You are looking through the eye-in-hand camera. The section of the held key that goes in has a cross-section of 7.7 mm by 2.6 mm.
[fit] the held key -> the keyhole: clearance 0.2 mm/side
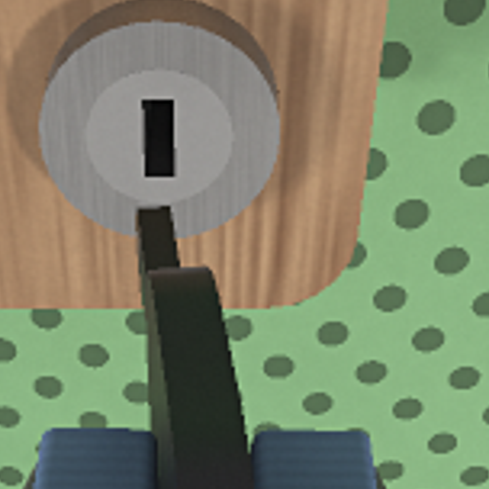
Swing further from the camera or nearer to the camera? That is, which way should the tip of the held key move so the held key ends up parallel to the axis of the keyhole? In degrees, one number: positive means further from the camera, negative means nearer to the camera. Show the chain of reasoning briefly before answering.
Tip at (151, 228)
20 mm back along its center line: (175, 392)
If it were straight, that would be at (139, 397)
The difference has a component of 5.4 px nearer to the camera
At about 10.81 px/mm, that's 5.4 / 10.81 = 0.5 mm
Its back end leans asin(0.5 / 20) = 1° that way, so its tip points further from the camera
Final answer: -1
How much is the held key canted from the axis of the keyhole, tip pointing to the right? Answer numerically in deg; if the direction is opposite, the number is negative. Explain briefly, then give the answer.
Tip at (151, 228)
20 mm back along its center line: (175, 392)
If it were straight, that would be at (139, 397)
The difference has a component of 35.3 px to the right
At about 14.69 px/mm, that's 35.3 / 14.69 = 2.4 mm
Its back end leans asin(2.4 / 20) = 7° that way, so its tip points to the left
Final answer: -7
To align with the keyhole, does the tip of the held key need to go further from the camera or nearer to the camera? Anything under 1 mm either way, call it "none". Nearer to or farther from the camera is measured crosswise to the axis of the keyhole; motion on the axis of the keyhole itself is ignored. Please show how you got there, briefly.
Tip at (151, 228), keyhole at (158, 139)
Gap along the axis ≈ 17.8 mm
Pushed straight in, it lands at (159, 116)
Its miss has a component of 22.4 px nearer to the camera
Scale that way ≈ 9.84 px/mm
Offset = 22.4 / 9.84 = 2.3 mm
Final answer: further
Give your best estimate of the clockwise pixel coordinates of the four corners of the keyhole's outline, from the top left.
(142, 99), (173, 98), (174, 176), (144, 177)
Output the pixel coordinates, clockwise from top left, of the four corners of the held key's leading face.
(135, 217), (167, 214), (167, 239), (136, 241)
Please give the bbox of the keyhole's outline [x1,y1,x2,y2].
[142, 98, 174, 177]
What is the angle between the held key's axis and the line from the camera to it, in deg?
34
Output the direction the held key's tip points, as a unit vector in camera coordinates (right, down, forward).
[-0.07, -0.71, 0.70]
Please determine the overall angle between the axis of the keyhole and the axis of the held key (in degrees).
7
